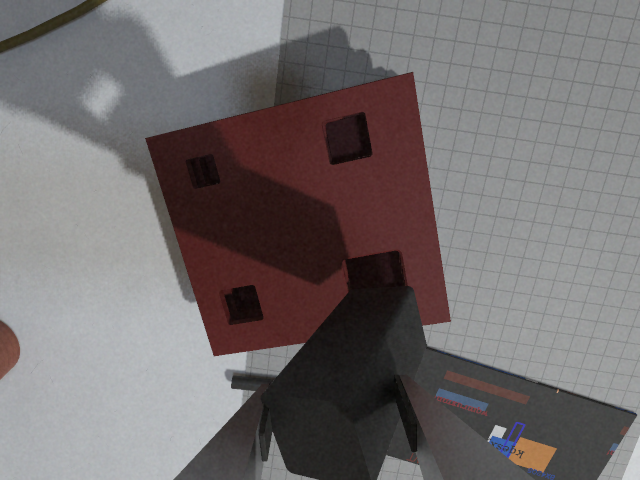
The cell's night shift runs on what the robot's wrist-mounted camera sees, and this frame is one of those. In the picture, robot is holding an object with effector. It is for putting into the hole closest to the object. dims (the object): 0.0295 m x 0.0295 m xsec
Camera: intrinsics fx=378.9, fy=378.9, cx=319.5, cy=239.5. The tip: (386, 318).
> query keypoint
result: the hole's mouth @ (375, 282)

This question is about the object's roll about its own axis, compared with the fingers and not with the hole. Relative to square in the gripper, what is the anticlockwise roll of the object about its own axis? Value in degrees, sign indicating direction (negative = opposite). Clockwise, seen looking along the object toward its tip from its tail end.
13
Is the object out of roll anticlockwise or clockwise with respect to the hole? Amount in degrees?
3 degrees anticlockwise
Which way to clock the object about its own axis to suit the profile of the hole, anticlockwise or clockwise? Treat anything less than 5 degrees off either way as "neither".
neither
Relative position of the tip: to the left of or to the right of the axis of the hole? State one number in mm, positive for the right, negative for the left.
3
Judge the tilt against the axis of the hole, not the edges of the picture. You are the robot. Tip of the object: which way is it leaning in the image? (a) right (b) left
a
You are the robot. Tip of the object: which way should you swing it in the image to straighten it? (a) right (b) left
b
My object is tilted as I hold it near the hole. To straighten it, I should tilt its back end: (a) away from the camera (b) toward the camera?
b
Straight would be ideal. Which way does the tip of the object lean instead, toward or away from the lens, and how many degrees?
Toward the lens, 4°
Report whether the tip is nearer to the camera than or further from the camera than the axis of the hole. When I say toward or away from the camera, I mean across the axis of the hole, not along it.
further
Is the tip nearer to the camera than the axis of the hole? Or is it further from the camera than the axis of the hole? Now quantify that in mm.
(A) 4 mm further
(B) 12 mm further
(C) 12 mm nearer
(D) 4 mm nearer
A
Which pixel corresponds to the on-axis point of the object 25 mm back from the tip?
(367, 352)
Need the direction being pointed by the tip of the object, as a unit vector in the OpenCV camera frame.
[0.45, -0.34, 0.83]
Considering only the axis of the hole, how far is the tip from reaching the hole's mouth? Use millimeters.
34 mm
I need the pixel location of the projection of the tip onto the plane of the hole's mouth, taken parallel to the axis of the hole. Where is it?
(382, 288)
